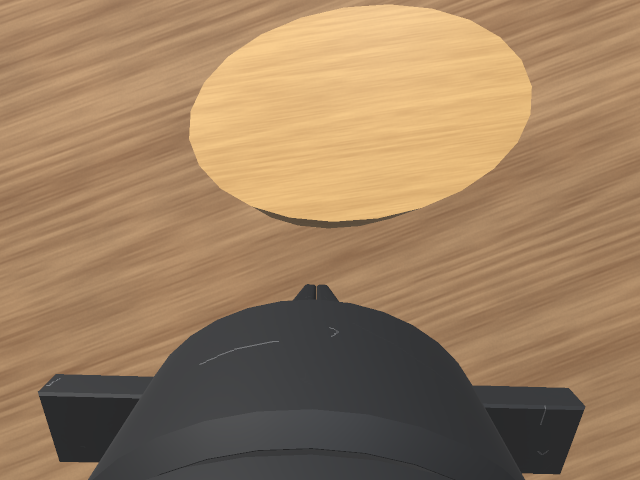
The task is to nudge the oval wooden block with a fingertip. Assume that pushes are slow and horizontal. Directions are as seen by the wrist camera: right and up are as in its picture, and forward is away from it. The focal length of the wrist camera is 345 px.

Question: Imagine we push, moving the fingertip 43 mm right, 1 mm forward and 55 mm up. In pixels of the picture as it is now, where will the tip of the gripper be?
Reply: (430, 147)

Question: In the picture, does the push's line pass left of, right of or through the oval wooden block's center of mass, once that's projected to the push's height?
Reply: Right of it

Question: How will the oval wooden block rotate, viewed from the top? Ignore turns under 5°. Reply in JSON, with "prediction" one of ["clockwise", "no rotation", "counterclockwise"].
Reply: {"prediction": "counterclockwise"}

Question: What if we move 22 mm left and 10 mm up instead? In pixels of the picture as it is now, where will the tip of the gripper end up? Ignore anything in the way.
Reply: (258, 266)

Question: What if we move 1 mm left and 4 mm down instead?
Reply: (313, 303)

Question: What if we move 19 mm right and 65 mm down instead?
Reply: (366, 464)

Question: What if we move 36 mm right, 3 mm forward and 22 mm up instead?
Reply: (409, 232)

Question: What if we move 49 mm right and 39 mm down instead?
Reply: (445, 395)
